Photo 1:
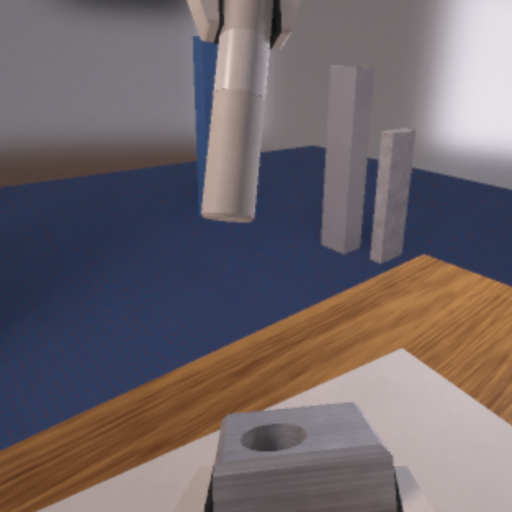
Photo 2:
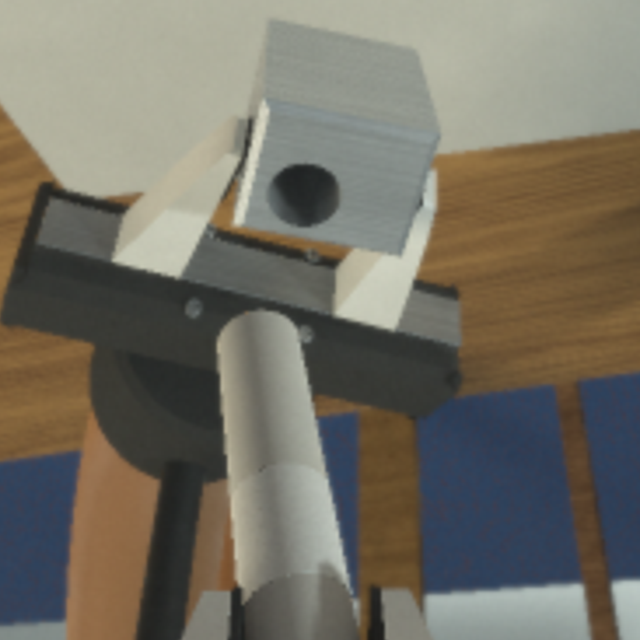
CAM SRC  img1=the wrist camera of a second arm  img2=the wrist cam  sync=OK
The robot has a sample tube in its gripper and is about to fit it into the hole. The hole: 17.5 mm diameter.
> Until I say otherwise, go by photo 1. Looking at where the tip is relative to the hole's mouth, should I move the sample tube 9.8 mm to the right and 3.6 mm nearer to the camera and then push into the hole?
Not yet. Tilt the sample tube's rear end 8 degrees to the left, pivoting on its tip. Then make that move, and push it straight in.
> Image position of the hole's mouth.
[273, 436]
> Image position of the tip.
[227, 219]
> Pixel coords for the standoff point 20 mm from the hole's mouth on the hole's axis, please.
[270, 357]
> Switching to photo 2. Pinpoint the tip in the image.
[257, 339]
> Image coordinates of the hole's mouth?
[304, 195]
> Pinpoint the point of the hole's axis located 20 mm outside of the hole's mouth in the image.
[304, 244]
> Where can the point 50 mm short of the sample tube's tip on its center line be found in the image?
[294, 595]
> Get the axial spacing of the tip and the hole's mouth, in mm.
57.4 mm
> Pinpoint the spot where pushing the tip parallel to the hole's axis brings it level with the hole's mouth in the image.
[266, 175]
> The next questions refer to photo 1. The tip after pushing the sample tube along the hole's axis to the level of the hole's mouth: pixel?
[236, 435]
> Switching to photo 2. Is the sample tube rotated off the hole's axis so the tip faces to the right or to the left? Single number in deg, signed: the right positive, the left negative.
-8
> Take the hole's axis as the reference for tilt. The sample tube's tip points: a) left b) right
a
